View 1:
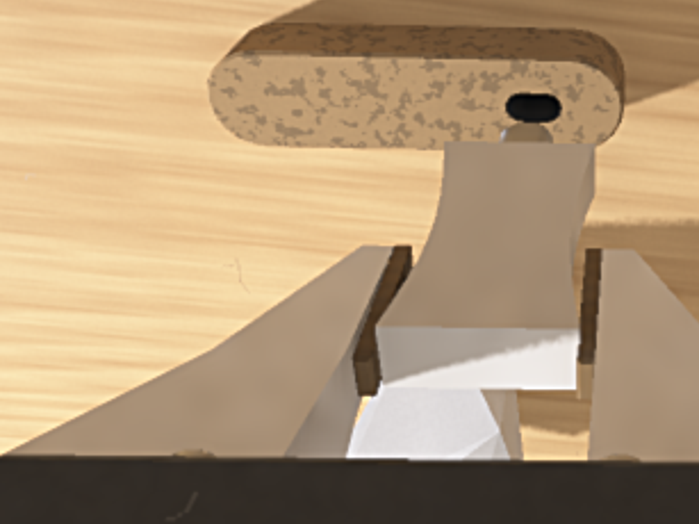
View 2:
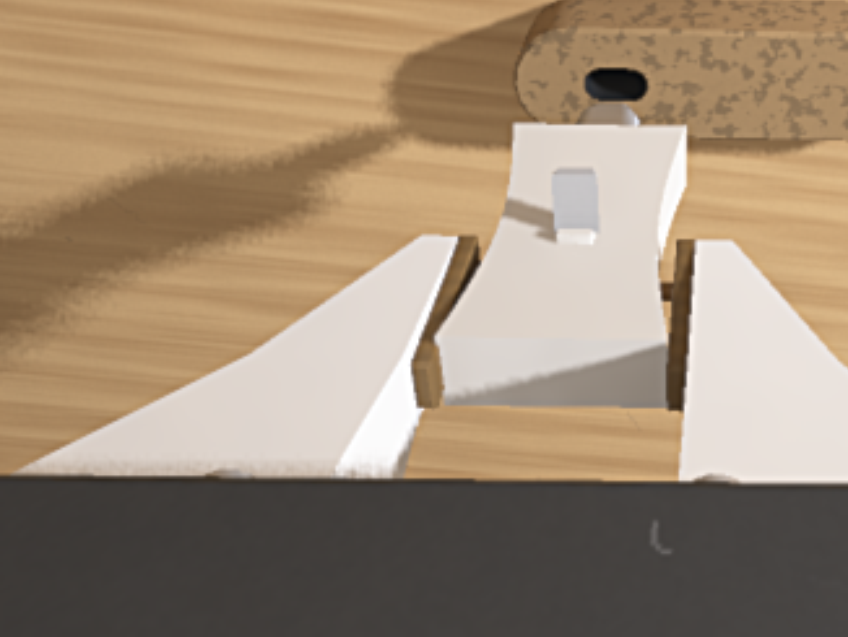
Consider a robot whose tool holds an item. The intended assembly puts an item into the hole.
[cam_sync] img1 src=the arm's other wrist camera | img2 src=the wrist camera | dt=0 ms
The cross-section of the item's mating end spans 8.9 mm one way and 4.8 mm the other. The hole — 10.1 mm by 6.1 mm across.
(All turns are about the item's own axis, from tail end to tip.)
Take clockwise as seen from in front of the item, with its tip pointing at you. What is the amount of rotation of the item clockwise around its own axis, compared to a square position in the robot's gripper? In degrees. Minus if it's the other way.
0
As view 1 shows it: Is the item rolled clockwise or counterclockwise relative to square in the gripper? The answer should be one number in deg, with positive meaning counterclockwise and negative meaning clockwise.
0
